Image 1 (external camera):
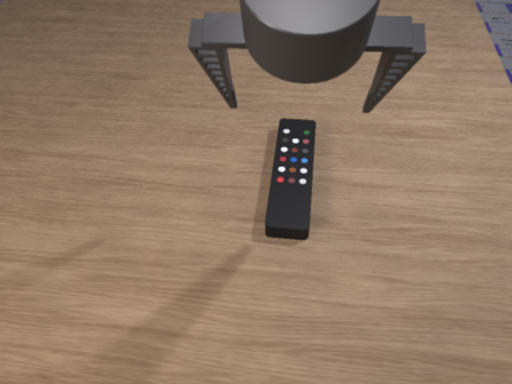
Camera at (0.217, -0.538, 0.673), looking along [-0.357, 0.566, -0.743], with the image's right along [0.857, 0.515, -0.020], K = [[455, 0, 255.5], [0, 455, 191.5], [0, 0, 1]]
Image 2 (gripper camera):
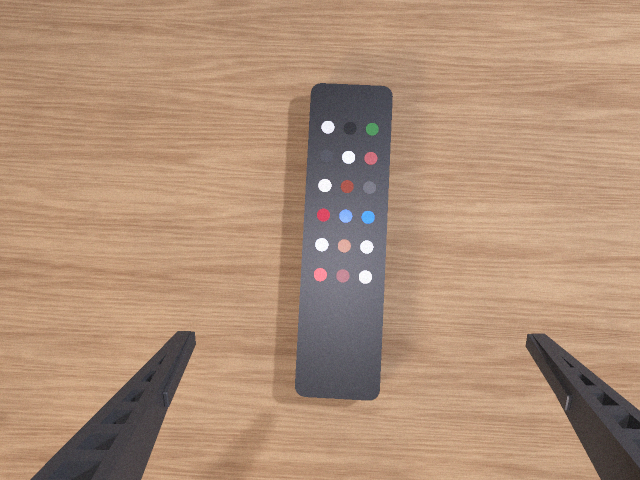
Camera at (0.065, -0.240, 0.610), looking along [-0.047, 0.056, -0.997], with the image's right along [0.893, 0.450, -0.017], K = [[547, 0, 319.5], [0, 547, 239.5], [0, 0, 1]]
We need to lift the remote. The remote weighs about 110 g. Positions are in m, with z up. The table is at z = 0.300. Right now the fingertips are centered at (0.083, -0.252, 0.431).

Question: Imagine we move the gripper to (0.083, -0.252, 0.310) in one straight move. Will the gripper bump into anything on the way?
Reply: No.

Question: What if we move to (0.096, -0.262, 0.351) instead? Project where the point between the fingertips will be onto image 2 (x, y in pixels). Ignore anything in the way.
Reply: (367, 352)

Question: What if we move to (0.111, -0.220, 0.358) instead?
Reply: (438, 286)

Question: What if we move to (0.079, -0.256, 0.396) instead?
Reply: (342, 332)

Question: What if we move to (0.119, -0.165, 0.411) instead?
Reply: (553, 163)

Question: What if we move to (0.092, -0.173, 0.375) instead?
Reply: (453, 169)

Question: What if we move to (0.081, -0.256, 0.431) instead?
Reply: (349, 347)

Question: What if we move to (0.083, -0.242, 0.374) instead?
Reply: (363, 302)

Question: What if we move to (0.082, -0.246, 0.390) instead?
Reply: (360, 313)
